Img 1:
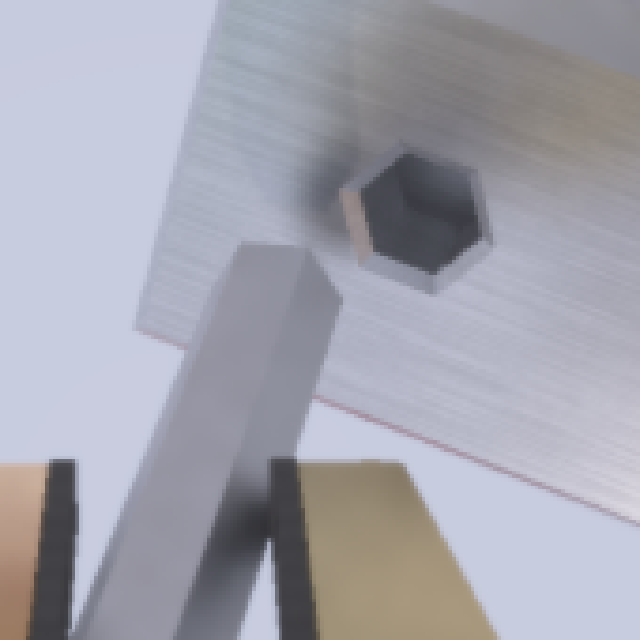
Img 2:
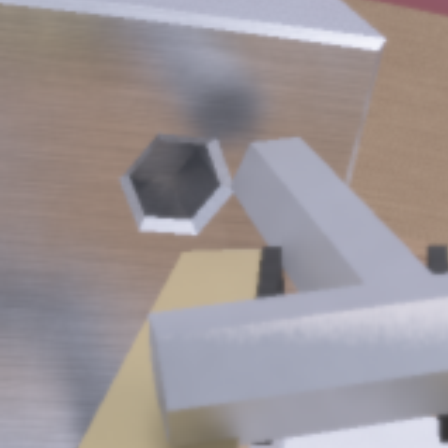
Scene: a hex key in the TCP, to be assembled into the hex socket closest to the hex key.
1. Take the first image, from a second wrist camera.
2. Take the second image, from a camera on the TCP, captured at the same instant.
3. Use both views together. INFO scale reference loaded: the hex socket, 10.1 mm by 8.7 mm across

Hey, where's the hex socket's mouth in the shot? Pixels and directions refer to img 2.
(177, 185)
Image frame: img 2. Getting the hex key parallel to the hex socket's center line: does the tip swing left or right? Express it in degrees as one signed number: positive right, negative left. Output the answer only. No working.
-5.4
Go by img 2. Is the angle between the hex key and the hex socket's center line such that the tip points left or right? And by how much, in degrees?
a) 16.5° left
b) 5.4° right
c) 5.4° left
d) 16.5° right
b
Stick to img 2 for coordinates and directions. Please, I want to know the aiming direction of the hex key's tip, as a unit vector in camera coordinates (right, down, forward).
[-0.24, -0.30, 0.92]
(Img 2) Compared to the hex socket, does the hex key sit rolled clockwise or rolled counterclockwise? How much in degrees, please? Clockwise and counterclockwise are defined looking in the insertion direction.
counterclockwise, 14.8°
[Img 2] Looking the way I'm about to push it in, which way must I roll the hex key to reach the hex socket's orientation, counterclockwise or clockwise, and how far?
Clockwise, 14.8°.
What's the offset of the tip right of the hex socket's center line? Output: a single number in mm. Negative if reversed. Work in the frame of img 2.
8
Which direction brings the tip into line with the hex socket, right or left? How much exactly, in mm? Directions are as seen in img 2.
left, 8 mm
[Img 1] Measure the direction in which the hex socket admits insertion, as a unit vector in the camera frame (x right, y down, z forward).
[0.32, -0.47, 0.82]
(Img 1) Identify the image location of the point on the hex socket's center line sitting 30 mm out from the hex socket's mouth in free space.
(311, 382)
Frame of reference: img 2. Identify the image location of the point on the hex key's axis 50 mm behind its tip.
(411, 347)
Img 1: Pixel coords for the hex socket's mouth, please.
(417, 219)
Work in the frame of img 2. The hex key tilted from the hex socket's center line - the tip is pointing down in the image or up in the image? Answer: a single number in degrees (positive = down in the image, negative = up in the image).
9.7
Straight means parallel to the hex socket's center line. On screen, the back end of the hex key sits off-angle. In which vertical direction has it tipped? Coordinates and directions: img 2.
Up
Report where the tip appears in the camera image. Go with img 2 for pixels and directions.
(277, 179)
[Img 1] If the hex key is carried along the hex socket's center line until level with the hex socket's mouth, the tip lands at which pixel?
(311, 245)
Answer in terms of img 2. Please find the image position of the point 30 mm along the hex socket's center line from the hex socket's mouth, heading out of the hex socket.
(256, 315)
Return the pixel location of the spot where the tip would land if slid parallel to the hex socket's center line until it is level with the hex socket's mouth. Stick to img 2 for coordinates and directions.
(252, 146)
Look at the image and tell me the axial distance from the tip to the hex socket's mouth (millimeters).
9 mm
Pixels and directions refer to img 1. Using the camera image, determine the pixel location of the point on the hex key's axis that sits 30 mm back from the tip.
(185, 549)
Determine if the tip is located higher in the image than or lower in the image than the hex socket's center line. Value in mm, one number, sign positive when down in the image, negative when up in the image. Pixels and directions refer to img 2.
-3
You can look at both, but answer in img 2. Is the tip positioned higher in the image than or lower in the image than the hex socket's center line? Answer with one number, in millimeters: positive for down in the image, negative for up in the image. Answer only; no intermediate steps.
-3
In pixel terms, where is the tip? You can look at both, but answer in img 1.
(278, 289)
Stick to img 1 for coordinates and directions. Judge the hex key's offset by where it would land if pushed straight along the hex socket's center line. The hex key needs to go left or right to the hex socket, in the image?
Right
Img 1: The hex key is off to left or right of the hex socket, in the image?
Left
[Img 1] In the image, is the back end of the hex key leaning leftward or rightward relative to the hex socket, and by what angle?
Rightward, 5.4°
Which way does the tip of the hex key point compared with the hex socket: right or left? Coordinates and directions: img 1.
Left
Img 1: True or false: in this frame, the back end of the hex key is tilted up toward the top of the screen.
False
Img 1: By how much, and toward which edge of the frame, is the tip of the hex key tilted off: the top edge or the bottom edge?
9.7° toward the top edge
